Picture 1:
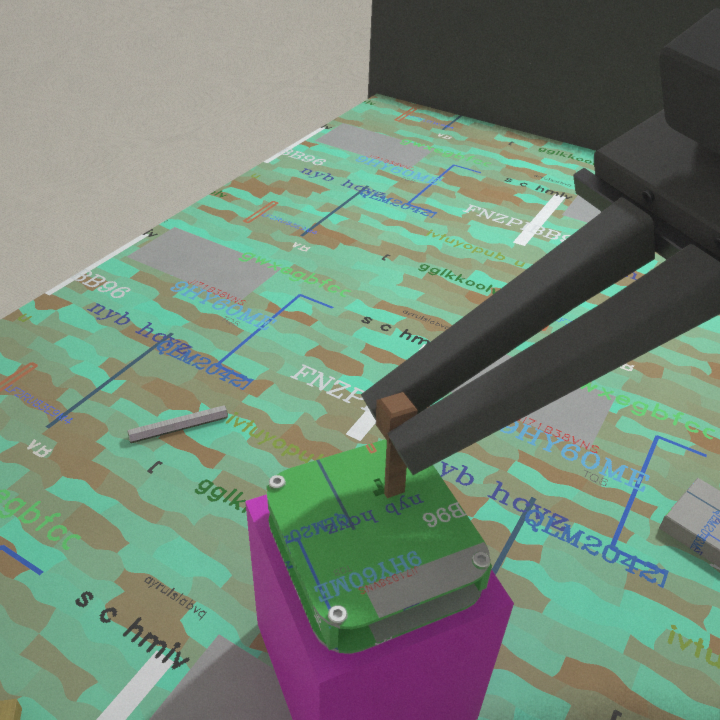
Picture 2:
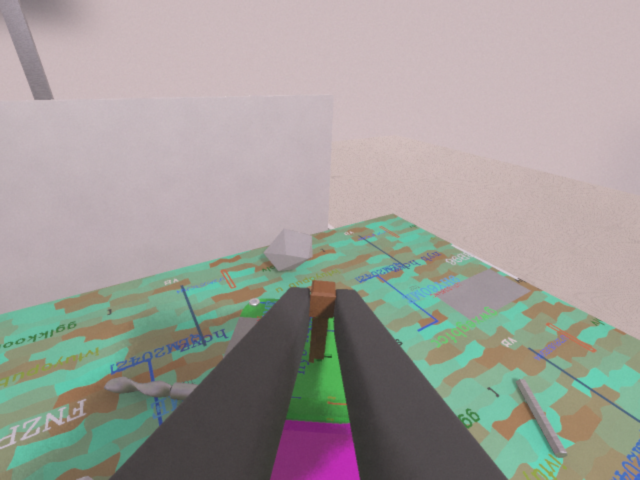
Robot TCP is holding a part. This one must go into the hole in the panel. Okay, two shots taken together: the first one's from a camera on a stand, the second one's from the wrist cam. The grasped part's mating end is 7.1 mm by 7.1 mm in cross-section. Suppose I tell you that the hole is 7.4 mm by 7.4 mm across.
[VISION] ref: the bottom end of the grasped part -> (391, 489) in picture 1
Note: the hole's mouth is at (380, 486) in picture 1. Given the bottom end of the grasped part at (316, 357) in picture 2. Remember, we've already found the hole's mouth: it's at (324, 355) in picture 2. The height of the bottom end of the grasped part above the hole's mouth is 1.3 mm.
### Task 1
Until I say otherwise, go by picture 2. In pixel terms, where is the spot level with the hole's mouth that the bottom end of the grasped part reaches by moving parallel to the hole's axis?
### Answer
(316, 359)
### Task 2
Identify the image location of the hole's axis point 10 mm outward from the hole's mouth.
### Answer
(325, 340)
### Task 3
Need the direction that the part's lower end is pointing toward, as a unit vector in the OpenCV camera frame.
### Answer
[-0.07, 0.87, 0.49]
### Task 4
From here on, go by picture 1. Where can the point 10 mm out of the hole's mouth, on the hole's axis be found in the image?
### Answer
(382, 467)
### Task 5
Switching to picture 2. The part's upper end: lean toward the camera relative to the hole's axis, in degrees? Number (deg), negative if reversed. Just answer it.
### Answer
0
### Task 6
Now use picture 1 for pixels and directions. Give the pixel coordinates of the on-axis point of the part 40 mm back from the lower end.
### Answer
(396, 406)
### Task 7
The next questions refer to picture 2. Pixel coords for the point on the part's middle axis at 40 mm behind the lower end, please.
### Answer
(323, 289)
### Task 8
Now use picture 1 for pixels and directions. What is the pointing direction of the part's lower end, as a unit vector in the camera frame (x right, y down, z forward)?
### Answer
[-0.02, 0.79, 0.61]
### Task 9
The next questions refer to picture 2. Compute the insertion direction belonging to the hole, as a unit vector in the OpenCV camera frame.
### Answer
[-0.02, 0.87, 0.49]
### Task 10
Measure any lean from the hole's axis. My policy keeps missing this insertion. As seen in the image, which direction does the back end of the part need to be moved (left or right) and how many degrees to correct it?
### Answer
Left, 3 degrees
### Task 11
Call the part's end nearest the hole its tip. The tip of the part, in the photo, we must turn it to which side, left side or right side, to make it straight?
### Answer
right
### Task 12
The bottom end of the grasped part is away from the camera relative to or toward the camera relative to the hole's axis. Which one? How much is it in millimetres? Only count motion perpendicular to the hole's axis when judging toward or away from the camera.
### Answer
toward, 2.5 mm
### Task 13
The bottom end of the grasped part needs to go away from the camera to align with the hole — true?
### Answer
yes
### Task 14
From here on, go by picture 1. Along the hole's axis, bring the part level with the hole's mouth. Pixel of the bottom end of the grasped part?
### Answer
(391, 491)
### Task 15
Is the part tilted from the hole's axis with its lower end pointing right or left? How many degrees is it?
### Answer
right, 1°
